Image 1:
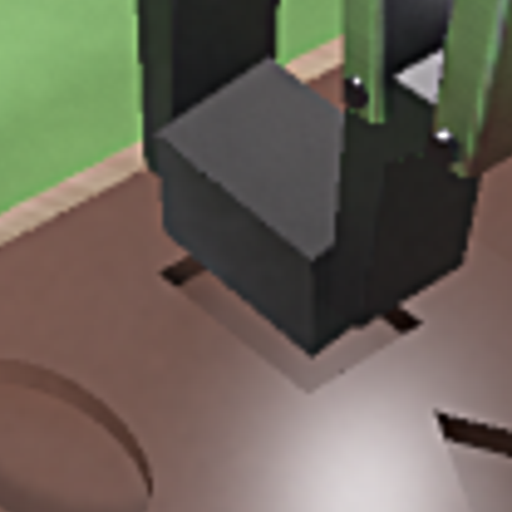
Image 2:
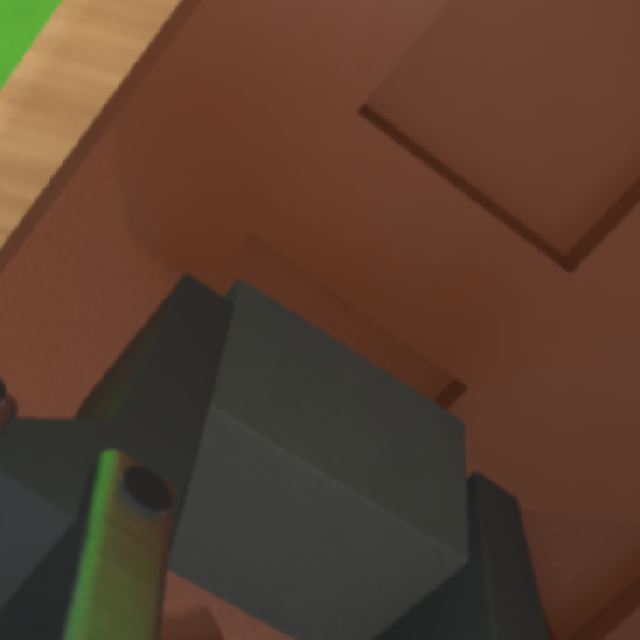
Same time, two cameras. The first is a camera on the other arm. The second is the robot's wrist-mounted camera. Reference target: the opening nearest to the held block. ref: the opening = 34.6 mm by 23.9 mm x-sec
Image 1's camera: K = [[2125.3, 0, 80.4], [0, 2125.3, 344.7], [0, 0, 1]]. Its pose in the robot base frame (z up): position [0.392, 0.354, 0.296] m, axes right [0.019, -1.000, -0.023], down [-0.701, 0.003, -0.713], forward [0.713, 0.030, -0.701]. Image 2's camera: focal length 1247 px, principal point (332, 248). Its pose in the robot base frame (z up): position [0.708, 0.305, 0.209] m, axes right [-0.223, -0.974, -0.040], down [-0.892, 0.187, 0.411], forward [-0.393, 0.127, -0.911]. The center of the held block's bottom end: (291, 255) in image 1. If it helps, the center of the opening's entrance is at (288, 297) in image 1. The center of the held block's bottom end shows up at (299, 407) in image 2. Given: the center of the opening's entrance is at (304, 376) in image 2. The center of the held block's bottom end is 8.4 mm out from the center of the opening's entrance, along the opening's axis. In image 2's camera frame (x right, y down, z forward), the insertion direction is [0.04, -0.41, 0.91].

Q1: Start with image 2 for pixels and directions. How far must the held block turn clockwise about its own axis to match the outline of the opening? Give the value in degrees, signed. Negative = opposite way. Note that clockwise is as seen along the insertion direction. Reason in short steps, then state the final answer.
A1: Across its leading end, its midline runs from (186, 337) to (406, 473)
Matched to the opening, that would run from (186, 337) to (406, 474)
So it's rolled about 0°
=> 0

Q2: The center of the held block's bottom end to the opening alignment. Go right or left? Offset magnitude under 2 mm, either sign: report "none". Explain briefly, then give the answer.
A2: Leading end at (299, 407), opening at (304, 376)
Gap along the axis ≈ 8.4 mm
Pushed straight in, it lands at (303, 373)
Its miss has a component of 1.1 px left
Scale that way ≈ 7.84 px/mm
Offset = 1.1 / 7.84 = 0.1 mm
=> none

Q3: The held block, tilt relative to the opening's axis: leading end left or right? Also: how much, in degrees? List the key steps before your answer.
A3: Leading end at (299, 407)
20 mm back along its center line: (283, 528)
If it were straight, that would be at (287, 506)
The difference has a component of 2.2 px left
At about 9.31 px/mm, that's 2.2 / 9.31 = 0.2 mm
Its tail end leans asin(0.2 / 20) = 1° that way, so its leading end points right
=> right, 1 degree

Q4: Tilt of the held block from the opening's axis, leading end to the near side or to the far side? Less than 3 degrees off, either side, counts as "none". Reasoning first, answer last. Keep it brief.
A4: Leading end at (299, 407)
20 mm back along its center line: (283, 528)
If it were straight, that would be at (287, 506)
The difference has a component of 23.5 px to the far side
At about 7.64 px/mm, that's 23.5 / 7.64 = 3.1 mm
Its tail end leans asin(3.1 / 20) = 9° that way, so its leading end points to the near side
=> near side
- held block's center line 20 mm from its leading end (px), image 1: (290, 166)
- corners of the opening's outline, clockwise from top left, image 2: (250, 232), (468, 387), (353, 507), (140, 365)
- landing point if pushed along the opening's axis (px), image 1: (288, 295)
